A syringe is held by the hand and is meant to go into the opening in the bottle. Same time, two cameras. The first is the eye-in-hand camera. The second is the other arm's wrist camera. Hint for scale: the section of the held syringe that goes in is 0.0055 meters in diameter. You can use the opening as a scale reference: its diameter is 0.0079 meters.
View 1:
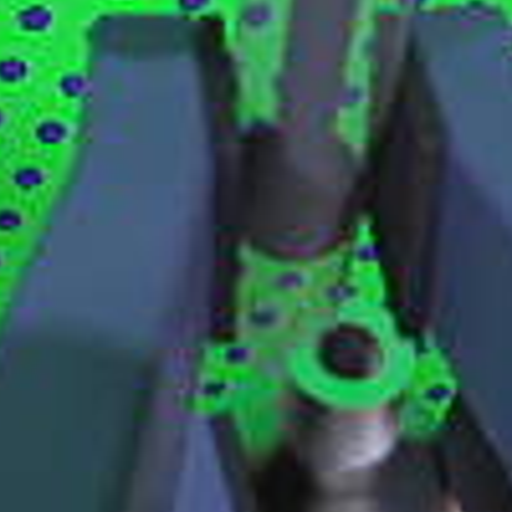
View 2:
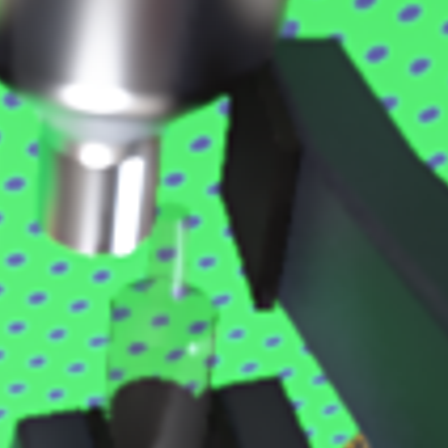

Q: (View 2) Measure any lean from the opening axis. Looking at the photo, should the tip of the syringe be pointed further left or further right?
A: It should be pointed further right.
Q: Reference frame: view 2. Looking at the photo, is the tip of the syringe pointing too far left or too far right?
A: It's pointing too far left.
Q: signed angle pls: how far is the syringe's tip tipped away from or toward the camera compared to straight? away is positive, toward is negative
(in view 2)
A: +5°
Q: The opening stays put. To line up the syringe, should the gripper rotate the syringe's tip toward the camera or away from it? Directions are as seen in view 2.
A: Rotate the tip 5° toward the camera.
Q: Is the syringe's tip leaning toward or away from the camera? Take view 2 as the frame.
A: It's leaning away from the camera.
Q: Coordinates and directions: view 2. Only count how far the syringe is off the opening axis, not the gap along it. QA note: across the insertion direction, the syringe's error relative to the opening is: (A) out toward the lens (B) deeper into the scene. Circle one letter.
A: B
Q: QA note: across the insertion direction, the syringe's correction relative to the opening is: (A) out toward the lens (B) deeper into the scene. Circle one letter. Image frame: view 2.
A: A
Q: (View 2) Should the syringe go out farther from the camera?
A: No
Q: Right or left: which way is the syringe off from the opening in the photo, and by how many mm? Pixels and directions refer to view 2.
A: Right, 9.3 mm
